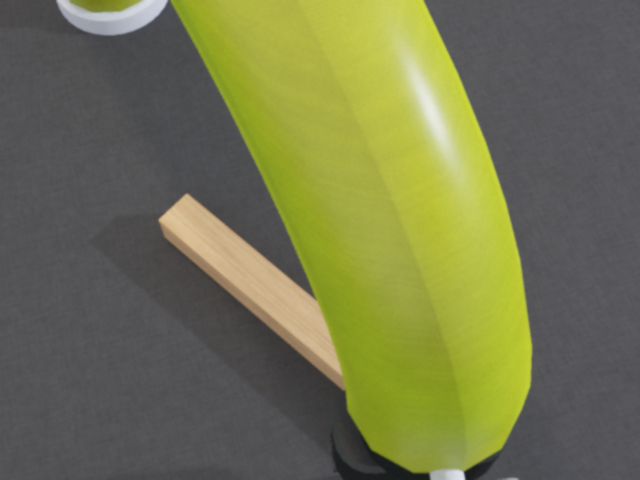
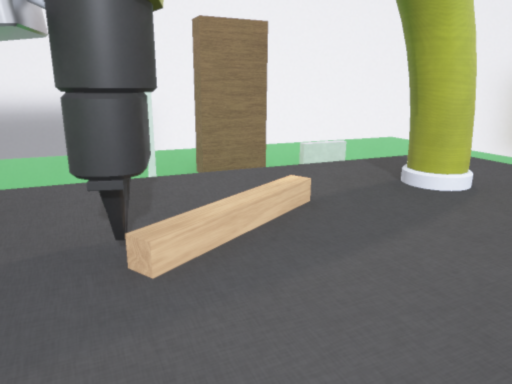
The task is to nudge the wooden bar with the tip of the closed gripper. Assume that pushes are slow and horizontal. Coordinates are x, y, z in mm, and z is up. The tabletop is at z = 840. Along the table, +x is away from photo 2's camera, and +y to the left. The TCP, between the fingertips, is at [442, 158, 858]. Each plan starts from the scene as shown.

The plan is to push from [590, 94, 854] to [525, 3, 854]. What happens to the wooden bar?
It slides, and turns clockwise by about 35° (seen from above).

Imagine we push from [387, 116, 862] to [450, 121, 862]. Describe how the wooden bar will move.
It slides, and turns clockwise by about 10° (seen from above).

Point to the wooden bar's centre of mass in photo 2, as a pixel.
[239, 213]
